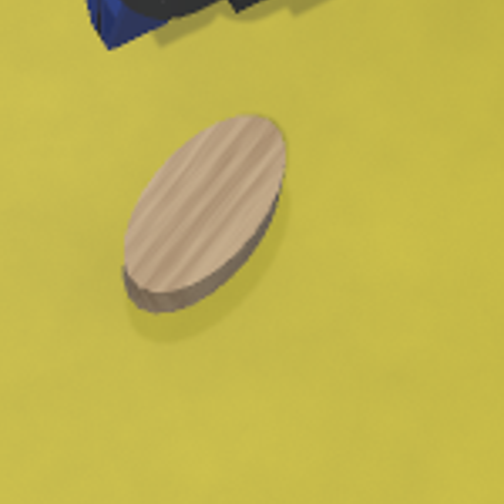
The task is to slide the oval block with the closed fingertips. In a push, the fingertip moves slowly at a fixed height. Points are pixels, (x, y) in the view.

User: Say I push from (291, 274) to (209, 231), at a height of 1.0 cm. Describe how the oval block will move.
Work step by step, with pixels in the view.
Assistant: In the view, it goes mostly left.
The center of mass is at (204, 213).
The push's line passes below the center of mass.
Pushing left, below the center of mass, turns it clockwise.
Answer: It slides, and turns clockwise by about 25° (seen from above).
